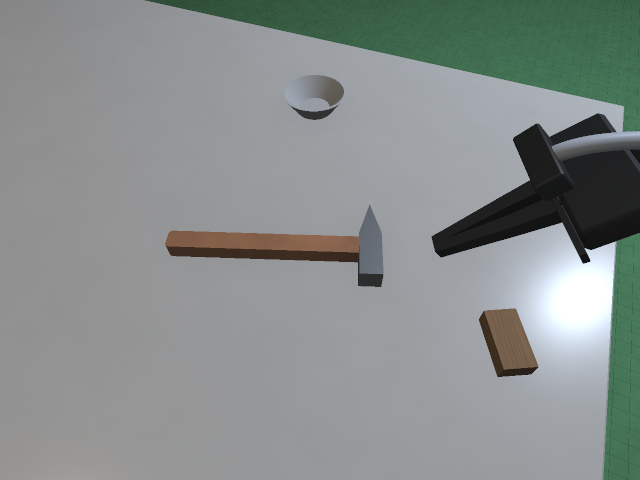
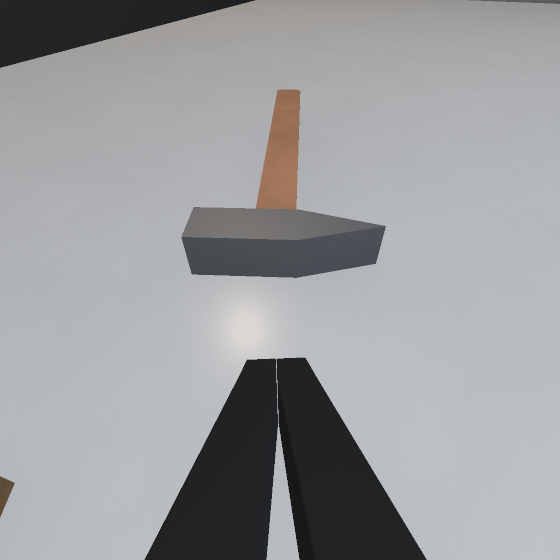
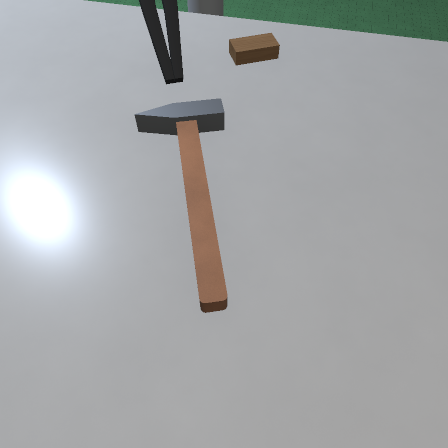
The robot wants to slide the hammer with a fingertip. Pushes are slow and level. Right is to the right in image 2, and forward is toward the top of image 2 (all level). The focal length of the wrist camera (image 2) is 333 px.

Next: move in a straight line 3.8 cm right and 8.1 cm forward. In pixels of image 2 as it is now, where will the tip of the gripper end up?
[353, 228]

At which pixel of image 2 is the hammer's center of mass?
[270, 225]

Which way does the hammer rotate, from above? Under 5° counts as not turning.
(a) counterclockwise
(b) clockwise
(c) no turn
a

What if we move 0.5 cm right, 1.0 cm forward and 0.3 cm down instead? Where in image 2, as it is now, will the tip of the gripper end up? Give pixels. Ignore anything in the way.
[290, 356]

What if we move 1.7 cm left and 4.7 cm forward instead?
[237, 278]
